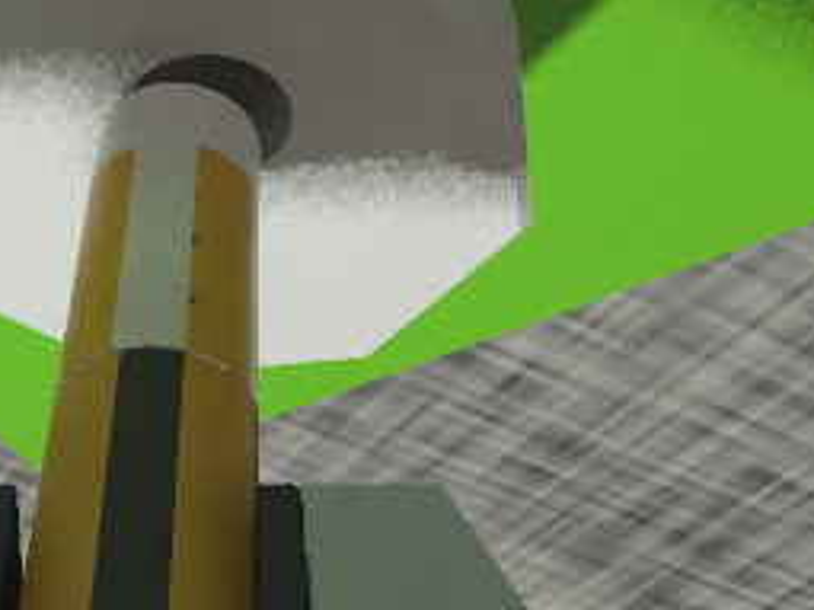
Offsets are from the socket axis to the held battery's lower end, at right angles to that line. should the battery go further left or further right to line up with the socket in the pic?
further right
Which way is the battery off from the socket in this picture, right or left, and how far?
Left, 1.8 mm
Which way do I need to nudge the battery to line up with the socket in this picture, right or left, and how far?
Right, 1.8 mm
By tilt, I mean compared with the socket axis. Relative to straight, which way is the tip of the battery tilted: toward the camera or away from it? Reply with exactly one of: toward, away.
away
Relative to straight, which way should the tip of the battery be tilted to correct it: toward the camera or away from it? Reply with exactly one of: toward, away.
toward
